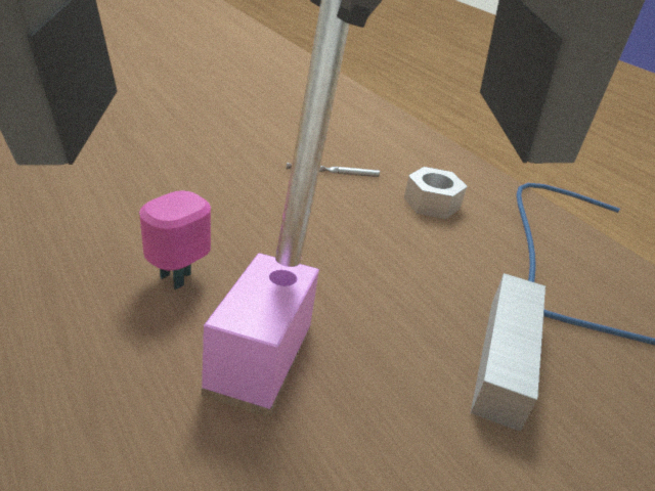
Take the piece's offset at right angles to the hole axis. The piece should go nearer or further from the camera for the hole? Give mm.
Further, 3.2 mm.
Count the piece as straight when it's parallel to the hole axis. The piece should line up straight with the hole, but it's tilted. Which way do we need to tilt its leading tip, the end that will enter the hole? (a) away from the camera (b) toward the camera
a
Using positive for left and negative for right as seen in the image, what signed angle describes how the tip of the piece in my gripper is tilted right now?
3°
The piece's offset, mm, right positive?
1.3 mm
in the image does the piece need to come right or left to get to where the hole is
left
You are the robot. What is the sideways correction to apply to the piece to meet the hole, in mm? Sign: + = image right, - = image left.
-1.3 mm
